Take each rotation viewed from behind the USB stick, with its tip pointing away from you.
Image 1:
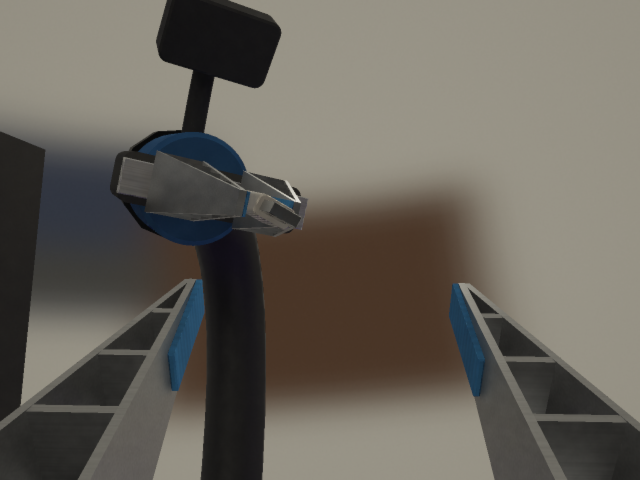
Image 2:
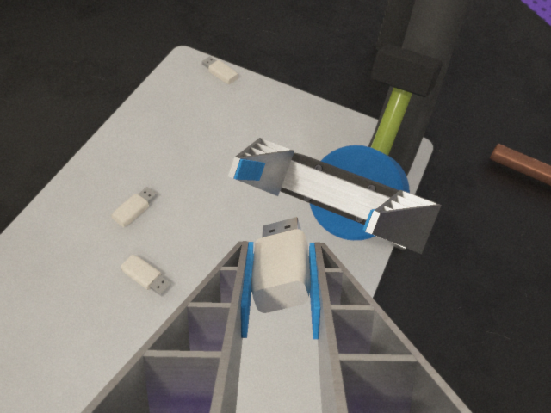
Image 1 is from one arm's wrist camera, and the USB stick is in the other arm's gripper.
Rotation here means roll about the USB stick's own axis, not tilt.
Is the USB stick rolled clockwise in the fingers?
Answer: no
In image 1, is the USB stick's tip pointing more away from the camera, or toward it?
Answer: toward
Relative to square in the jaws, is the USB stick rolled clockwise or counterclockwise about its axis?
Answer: counterclockwise
